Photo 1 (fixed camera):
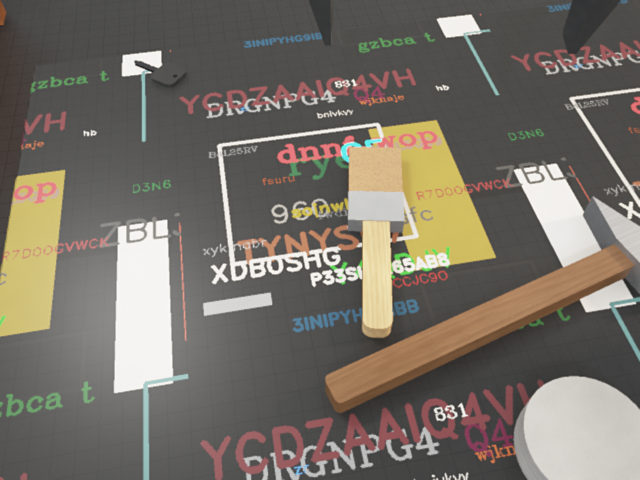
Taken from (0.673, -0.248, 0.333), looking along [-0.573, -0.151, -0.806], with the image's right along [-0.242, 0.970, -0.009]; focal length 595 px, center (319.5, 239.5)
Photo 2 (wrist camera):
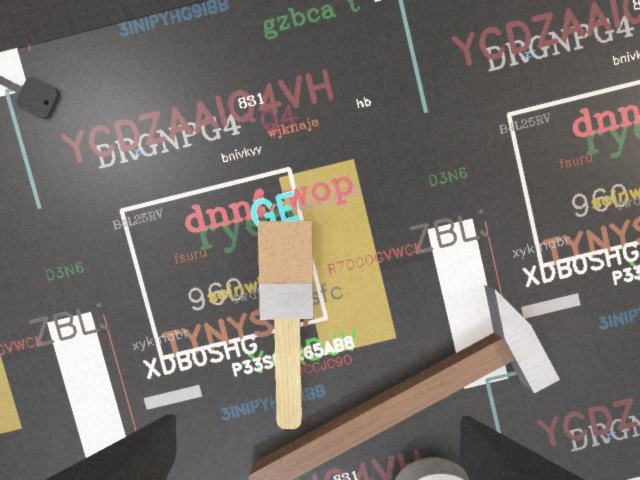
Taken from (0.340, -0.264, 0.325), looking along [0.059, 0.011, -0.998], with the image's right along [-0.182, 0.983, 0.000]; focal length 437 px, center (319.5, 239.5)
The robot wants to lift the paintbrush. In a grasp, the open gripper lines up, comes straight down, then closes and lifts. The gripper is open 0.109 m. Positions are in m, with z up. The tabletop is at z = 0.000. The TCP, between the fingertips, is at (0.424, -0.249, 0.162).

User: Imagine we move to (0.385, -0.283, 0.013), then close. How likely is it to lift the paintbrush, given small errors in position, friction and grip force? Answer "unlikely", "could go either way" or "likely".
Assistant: could go either way
